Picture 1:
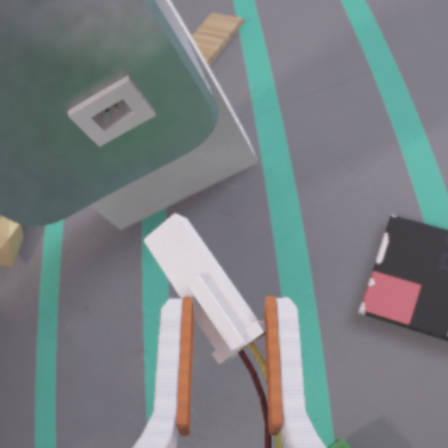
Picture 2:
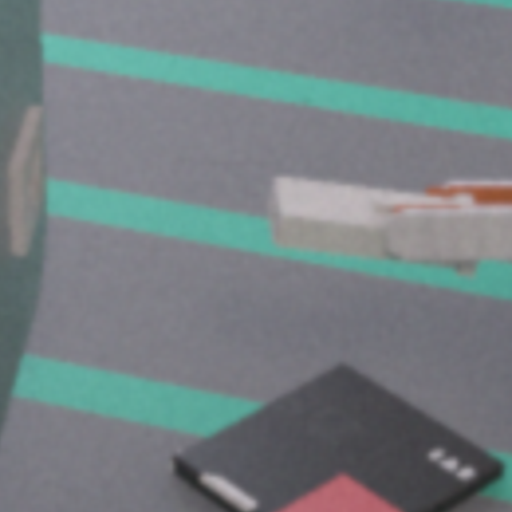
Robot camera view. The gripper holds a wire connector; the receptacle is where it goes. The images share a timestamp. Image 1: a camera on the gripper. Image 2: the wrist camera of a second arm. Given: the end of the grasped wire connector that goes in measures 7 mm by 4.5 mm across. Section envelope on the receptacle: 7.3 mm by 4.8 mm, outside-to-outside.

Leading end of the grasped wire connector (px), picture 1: (164, 228)
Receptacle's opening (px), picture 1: (113, 115)
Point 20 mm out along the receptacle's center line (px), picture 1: (130, 192)
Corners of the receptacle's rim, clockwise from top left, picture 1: (90, 117), (122, 99), (135, 113), (104, 131)
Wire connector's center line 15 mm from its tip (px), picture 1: (214, 301)
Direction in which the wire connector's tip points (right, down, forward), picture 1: [-0.54, -0.78, 0.30]
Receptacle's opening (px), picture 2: (34, 180)
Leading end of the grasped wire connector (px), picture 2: (273, 210)
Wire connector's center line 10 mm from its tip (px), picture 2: (358, 221)
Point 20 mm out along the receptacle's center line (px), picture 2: (210, 190)
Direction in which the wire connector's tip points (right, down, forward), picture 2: [-0.97, -0.15, -0.18]
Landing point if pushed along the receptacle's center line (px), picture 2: (39, 197)
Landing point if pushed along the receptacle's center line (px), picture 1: (135, 120)

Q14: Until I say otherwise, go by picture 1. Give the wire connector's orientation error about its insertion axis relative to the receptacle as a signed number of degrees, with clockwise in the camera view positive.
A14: -5°

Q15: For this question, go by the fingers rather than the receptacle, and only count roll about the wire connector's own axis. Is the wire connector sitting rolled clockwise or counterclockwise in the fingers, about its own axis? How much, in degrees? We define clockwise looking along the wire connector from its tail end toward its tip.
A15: 22° counterclockwise

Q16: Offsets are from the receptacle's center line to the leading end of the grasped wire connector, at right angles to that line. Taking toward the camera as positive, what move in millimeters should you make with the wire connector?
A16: 2.7 mm

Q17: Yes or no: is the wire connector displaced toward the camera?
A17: No

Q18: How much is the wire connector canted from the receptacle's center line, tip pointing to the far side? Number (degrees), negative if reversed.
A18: -8

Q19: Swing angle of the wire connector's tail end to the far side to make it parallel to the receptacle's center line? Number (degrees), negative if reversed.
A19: -8

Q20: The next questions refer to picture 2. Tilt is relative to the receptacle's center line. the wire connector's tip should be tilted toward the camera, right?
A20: no

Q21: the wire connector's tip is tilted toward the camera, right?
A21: yes
